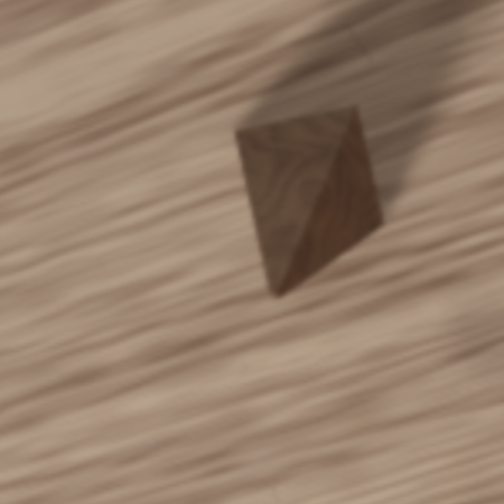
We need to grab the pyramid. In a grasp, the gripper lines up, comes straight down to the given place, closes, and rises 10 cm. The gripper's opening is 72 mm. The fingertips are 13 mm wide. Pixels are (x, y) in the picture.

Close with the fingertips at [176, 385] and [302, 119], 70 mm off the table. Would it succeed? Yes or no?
No
